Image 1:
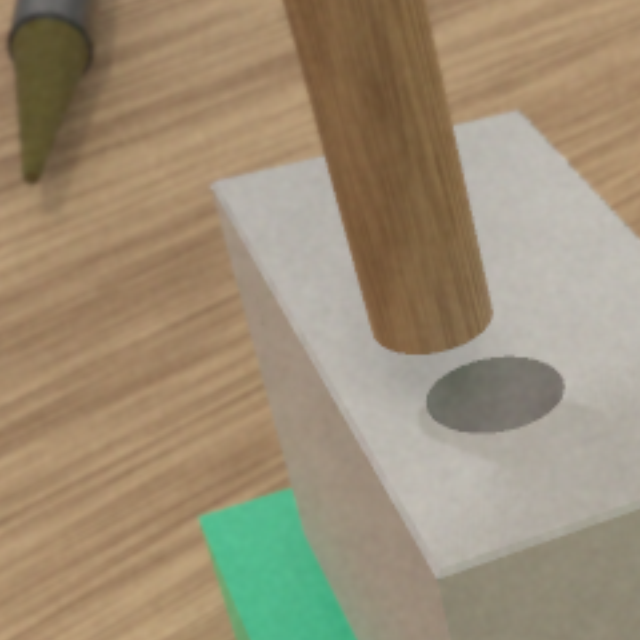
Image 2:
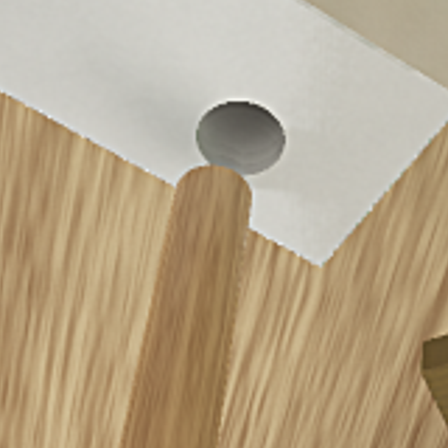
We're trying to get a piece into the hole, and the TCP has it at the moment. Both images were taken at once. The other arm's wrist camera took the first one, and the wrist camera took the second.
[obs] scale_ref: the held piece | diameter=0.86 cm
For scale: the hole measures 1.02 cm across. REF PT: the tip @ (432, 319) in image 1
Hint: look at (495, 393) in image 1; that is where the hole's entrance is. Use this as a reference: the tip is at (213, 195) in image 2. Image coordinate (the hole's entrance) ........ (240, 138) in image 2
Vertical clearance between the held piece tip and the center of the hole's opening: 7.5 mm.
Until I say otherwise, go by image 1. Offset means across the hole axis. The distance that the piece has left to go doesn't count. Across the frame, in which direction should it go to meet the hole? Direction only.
right
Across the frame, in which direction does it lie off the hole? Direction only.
left
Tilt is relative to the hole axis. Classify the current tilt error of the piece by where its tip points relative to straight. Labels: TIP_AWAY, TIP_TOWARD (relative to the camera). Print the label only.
TIP_AWAY
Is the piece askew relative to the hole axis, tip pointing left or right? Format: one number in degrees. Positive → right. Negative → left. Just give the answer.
2
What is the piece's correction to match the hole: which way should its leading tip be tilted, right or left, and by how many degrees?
Left, 2 degrees
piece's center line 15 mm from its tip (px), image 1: (388, 137)
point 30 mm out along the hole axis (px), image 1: (428, 19)
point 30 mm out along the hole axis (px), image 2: (208, 316)
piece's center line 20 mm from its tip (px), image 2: (190, 326)
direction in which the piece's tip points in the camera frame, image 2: [0.00, -0.55, 0.83]
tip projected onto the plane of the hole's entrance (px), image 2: (221, 157)
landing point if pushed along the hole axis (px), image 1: (449, 404)
